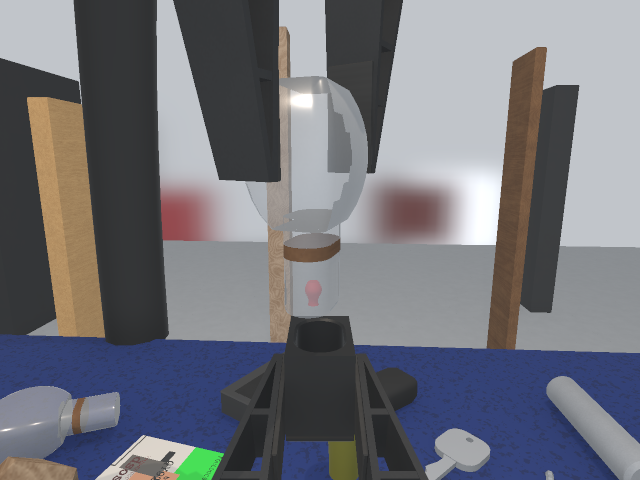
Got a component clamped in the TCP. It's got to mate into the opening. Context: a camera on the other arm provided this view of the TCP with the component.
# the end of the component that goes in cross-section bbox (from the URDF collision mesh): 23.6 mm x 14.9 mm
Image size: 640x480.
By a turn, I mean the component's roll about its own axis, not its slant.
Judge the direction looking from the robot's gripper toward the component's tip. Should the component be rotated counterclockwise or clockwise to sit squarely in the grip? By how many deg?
Clockwise, 15°

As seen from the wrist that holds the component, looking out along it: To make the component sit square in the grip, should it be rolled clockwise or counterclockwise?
Clockwise

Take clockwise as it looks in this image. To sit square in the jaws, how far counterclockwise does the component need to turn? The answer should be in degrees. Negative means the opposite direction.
-15

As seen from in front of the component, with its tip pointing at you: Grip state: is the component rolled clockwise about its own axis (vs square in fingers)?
Yes
